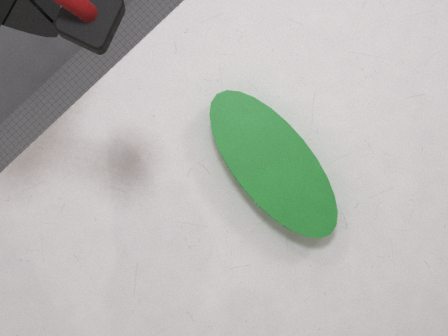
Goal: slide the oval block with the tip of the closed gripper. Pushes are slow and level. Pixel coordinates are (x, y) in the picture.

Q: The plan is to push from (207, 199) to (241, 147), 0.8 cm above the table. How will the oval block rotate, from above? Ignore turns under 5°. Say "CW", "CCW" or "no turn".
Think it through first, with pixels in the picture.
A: In the picture, it goes mostly up.
The center of mass is at (272, 164).
The push's line passes left of the center of mass.
Pushing up, left of the center of mass, turns it clockwise.
Answer: CW
